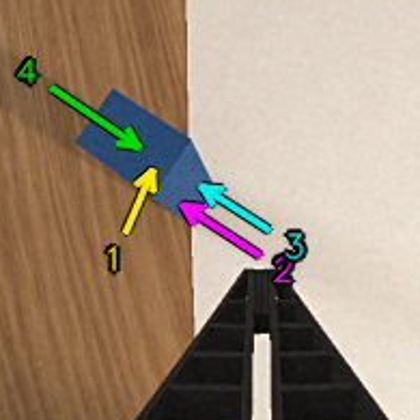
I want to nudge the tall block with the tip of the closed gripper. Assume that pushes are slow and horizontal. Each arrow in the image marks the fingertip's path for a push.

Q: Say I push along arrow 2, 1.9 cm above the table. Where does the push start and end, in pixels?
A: From (258, 254) to (183, 205)

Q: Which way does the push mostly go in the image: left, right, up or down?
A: left

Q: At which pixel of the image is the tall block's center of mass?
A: (157, 168)

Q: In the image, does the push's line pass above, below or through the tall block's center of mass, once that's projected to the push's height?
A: Below it

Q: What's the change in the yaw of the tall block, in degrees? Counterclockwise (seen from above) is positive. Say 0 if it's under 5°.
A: -12
